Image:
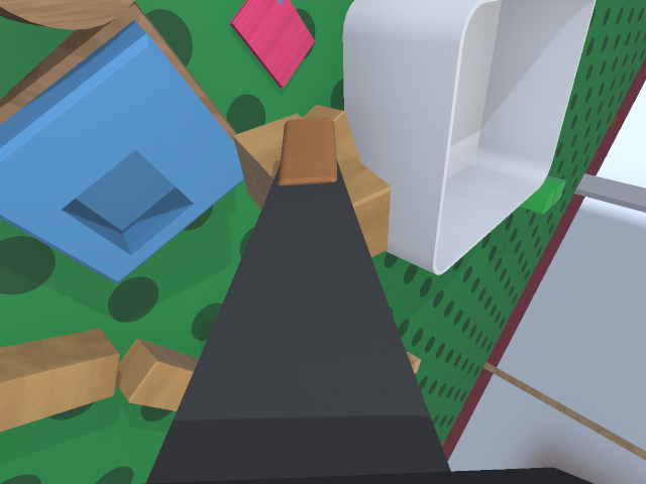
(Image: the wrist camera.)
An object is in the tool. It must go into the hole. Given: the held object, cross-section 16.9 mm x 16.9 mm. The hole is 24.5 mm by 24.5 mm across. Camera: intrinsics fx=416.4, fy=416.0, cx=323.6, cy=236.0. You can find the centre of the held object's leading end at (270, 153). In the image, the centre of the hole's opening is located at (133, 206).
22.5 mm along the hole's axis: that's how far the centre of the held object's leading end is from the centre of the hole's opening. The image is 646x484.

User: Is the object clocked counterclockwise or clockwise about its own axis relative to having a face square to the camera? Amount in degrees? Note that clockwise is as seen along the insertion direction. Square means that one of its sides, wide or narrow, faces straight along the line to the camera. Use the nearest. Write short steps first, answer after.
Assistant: Across its tip, its midline runs from (241, 164) to (298, 143)
Square to the camera, that would run from (248, 176) to (292, 130)
So it's rolled about 30° clockwise
So: Clockwise, 30°
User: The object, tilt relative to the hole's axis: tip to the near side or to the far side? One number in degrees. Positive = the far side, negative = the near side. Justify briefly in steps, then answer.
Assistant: If it were straight, the object would be seen about 37° from end-on
It's seen about 37° from end-on
Its rear end leans 37 - 37 = 0°
So: 0
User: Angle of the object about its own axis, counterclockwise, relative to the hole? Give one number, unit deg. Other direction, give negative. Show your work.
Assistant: Across its tip, its midline runs from (241, 164) to (298, 143)
Matched to the hole, that would run from (246, 173) to (294, 133)
So it's rolled about 22° clockwise
So: -22
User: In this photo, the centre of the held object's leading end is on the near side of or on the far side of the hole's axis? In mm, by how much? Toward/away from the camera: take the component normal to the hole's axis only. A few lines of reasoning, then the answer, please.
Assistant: Tip at (270, 153), hole at (133, 206)
Gap along the axis ≈ 22.5 mm
Pushed straight in, it lands at (236, 119)
Its miss has a component of 21.1 px to the near side
Scale that way ≈ 3.17 px/mm
Offset = 21.1 / 3.17 = 6.7 mm
So: Near side, 6.7 mm
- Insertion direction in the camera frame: [-0.52, -0.56, 0.64]
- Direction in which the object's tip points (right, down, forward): [-0.52, -0.56, 0.64]
